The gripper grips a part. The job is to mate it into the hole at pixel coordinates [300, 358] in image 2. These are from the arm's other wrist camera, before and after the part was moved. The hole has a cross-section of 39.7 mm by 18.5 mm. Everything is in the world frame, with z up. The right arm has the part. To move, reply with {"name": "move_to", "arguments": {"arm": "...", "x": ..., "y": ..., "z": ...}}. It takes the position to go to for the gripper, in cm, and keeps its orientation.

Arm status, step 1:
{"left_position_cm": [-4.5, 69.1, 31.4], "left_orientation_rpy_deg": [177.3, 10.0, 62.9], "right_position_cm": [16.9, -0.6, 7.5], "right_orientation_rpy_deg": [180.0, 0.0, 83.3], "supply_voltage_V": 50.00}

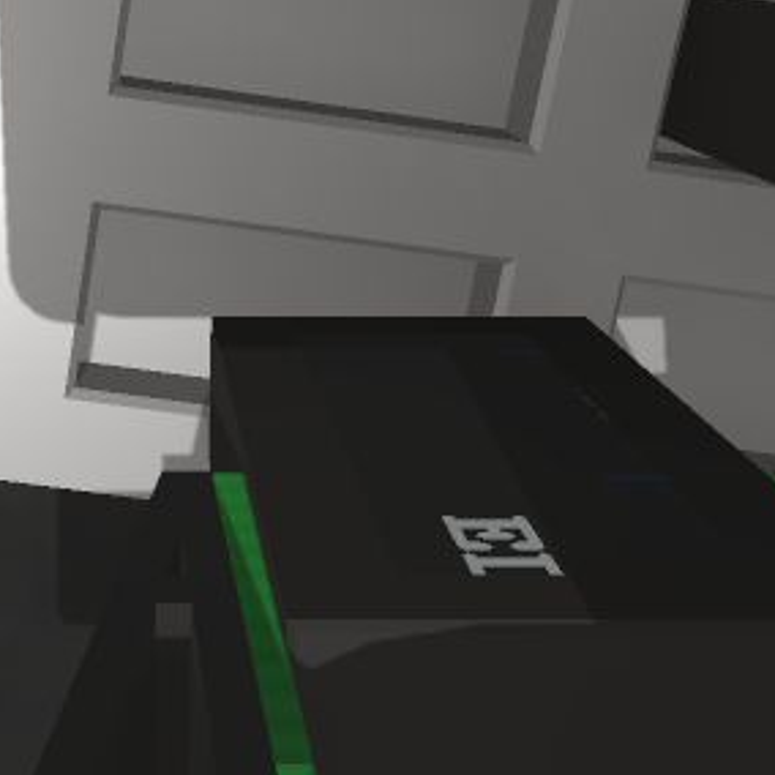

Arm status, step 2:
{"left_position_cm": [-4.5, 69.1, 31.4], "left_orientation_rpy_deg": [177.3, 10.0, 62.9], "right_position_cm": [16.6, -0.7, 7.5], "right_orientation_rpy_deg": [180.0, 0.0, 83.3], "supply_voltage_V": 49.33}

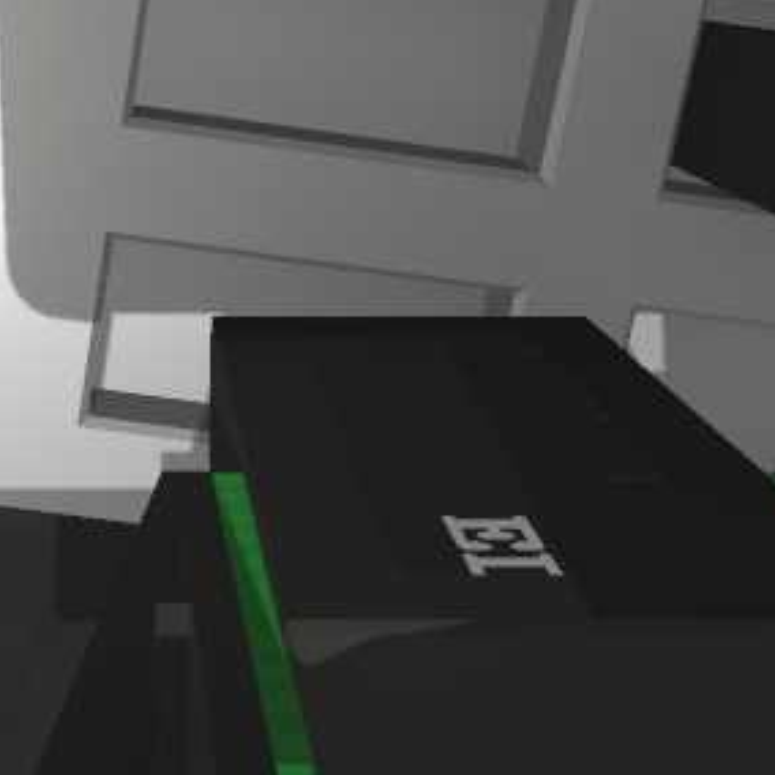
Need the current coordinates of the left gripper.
[-4.5, 69.1, 31.4]
